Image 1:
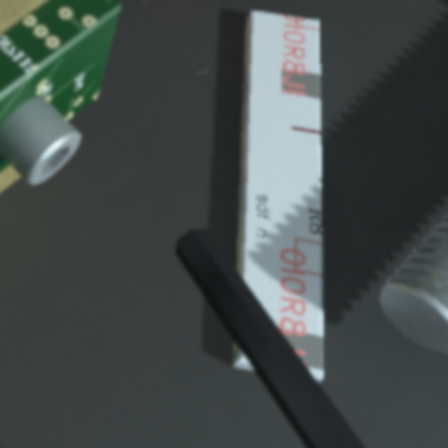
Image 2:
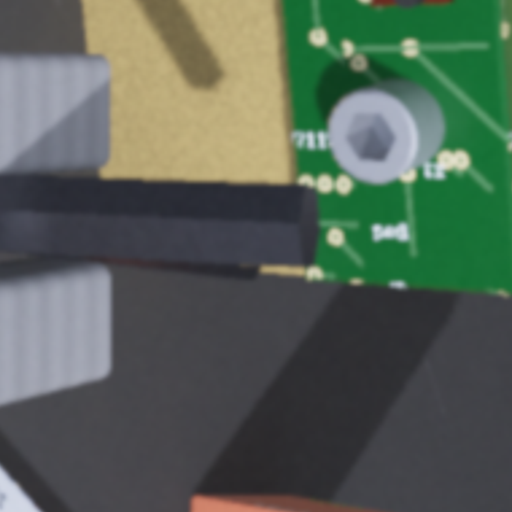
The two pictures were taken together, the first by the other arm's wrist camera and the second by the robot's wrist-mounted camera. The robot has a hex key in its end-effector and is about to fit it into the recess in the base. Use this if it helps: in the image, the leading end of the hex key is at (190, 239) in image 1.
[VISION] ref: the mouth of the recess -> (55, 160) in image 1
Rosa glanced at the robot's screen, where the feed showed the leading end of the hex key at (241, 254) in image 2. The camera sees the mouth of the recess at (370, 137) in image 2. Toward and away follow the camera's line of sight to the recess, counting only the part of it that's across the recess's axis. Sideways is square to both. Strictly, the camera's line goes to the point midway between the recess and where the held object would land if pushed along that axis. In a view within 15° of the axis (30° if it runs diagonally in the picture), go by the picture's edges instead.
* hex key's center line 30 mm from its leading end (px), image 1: (311, 413)
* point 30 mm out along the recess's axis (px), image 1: (200, 307)
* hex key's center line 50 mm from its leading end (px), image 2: (76, 225)
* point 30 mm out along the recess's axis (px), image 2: (246, 191)
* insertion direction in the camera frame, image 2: [0.61, -0.15, 0.78]
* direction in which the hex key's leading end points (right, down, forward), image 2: [0.41, 0.16, 0.90]
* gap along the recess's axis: 21 mm
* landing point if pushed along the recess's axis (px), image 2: (327, 211)
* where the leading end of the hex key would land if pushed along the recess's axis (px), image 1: (93, 144)

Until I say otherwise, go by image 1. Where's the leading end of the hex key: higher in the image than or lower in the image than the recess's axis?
higher

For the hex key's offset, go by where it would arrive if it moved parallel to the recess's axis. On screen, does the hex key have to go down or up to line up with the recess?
Down

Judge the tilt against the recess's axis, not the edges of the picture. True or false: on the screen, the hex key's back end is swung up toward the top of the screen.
False

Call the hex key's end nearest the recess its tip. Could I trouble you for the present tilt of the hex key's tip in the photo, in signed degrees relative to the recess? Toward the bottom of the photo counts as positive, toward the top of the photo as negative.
-10°

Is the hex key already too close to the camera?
No

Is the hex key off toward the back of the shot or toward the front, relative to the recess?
Toward the back

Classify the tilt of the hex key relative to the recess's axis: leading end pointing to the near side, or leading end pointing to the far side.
far side

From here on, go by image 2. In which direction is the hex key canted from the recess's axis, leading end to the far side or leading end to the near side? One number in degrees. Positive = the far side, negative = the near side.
20

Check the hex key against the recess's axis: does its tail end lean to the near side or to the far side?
near side
